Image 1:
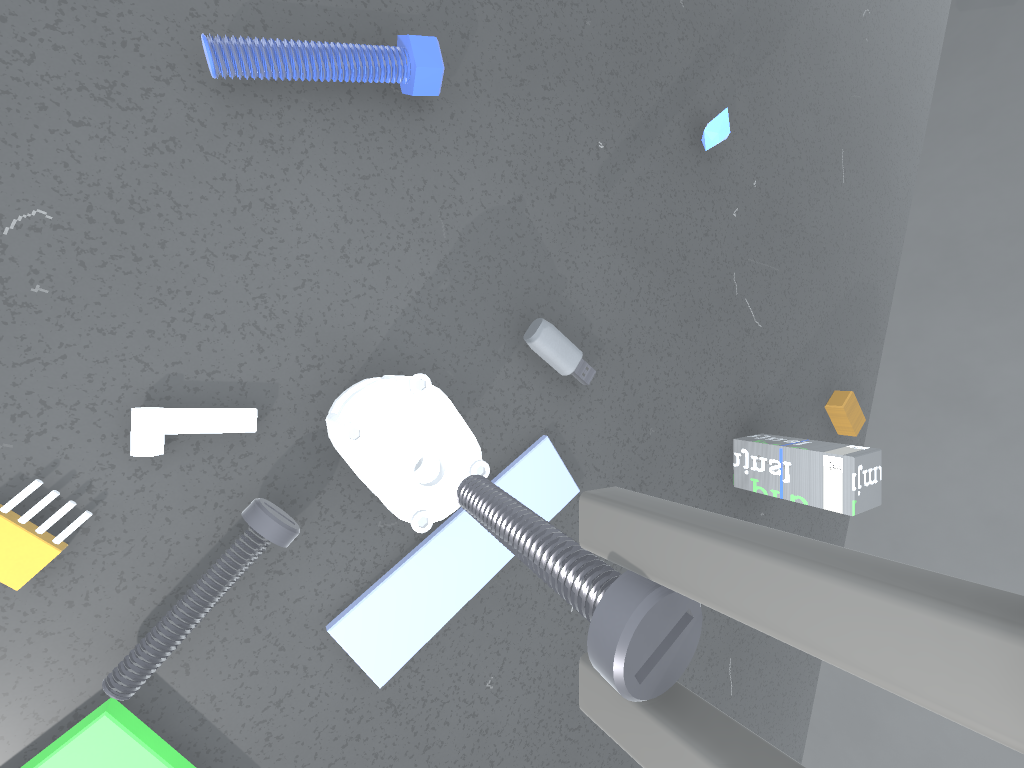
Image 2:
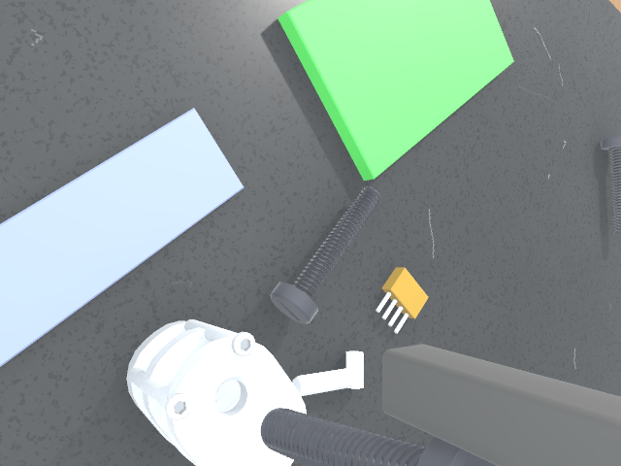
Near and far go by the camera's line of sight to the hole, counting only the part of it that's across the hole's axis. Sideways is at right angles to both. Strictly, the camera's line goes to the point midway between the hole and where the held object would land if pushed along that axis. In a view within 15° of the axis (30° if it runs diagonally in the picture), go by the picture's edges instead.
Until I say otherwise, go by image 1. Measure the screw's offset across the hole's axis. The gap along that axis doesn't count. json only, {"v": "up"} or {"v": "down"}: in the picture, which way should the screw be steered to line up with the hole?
{"v": "down"}

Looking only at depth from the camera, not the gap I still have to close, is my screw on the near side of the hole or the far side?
It's on the far side.

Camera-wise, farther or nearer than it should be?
Farther

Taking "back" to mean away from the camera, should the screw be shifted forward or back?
forward

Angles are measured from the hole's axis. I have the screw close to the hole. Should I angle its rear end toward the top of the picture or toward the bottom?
Top

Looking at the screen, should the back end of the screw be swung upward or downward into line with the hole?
upward

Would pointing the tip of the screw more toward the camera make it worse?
Yes
